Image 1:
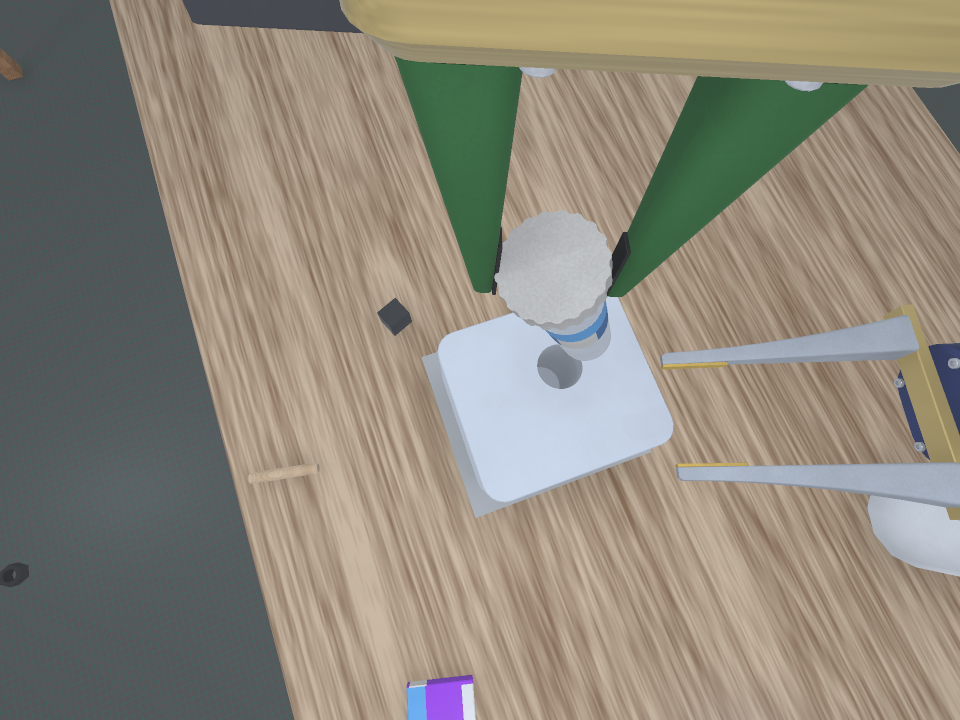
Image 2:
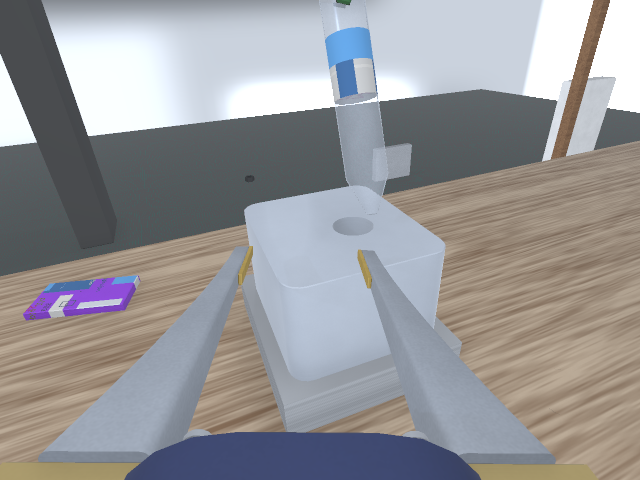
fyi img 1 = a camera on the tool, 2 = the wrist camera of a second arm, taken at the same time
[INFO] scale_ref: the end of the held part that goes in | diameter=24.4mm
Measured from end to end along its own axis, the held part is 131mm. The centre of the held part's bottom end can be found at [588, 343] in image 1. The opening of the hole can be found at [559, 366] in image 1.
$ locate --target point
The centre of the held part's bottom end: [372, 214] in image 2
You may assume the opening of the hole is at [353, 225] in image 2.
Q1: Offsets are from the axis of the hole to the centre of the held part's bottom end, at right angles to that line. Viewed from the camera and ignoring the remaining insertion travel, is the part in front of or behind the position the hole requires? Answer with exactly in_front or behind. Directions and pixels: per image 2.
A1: in_front

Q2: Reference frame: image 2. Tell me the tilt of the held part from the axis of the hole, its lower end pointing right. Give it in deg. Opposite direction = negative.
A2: +9.1

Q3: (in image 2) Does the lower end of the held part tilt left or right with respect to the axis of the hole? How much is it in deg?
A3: 9.1° right

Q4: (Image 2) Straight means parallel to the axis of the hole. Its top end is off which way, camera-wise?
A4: Away from the camera.

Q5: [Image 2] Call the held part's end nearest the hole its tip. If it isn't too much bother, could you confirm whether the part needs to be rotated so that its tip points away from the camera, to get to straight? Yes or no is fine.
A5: Yes
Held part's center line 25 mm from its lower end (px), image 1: [584, 335]
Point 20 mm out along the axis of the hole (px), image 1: [568, 357]
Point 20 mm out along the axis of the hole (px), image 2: [353, 196]
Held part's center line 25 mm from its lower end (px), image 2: [366, 171]
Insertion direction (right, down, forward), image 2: [0.04, 0.87, 0.49]
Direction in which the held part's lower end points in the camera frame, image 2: [0.16, 0.98, 0.15]
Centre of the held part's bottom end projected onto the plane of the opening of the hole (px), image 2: [371, 234]
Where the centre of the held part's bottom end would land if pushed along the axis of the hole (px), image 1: [581, 349]
